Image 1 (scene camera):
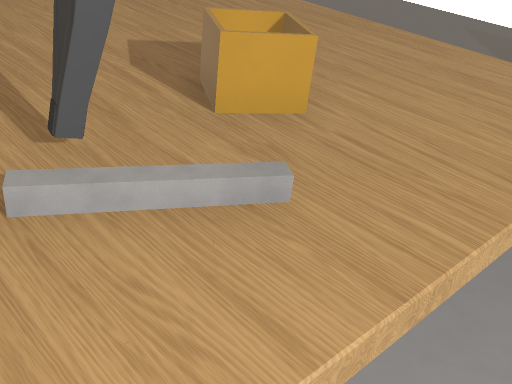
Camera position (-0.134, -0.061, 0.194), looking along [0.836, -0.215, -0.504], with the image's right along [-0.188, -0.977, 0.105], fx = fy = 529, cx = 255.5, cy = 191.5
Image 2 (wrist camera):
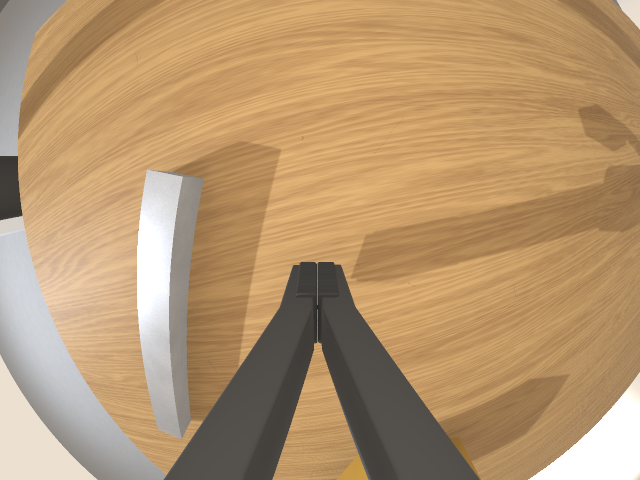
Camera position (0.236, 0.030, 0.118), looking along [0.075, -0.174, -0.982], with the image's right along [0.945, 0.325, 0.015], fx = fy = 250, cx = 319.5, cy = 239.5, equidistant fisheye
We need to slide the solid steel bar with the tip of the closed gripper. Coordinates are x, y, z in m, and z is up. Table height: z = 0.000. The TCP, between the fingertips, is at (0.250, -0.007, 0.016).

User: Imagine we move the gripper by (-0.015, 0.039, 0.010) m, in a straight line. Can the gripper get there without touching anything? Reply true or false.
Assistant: true
